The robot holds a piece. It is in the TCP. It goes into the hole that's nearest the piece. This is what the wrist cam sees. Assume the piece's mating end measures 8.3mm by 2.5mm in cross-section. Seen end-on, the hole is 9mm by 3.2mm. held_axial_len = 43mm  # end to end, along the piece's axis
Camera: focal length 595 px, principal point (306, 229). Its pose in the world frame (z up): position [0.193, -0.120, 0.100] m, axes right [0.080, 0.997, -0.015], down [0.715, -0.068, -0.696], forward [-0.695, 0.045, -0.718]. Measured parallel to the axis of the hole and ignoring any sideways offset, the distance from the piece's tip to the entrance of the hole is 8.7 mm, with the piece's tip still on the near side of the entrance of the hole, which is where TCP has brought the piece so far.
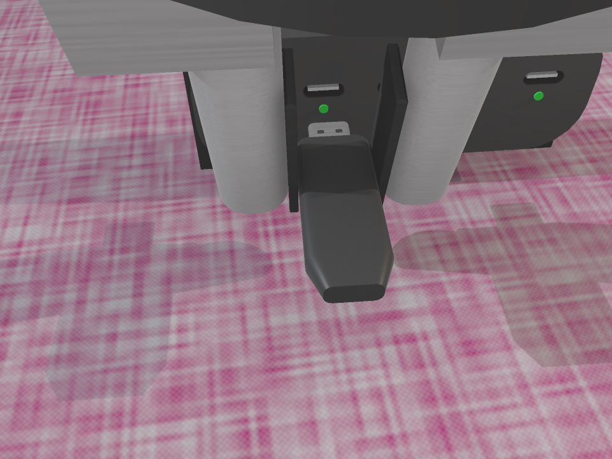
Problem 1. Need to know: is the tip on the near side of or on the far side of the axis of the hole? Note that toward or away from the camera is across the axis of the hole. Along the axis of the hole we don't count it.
Far side

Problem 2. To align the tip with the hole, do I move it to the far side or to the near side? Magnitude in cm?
0.28 cm to the near side

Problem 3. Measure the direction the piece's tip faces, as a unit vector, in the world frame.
[-1.00, 0.01, 0.01]

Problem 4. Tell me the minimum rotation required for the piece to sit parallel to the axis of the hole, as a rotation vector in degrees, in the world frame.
[0, 0, 1]

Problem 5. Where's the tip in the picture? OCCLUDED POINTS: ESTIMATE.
(328, 126)

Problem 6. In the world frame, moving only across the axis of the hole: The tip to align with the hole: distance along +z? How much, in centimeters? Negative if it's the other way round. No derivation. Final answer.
0.28

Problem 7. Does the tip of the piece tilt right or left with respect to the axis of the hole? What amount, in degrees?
1° right

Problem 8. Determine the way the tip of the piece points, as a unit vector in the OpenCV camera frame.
[-0.07, -0.72, 0.69]

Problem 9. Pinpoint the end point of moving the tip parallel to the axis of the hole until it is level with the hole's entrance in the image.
(323, 102)

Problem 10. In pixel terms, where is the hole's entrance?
(323, 90)

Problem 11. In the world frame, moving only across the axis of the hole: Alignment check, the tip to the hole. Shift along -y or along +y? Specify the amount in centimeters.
0.00 cm
